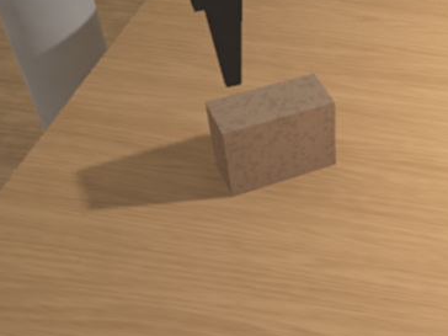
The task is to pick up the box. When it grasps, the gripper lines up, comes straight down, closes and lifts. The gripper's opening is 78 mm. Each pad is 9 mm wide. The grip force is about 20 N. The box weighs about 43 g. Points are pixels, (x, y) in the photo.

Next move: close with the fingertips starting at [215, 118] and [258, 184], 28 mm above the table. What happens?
It's held firmly, and lifts cleanly.
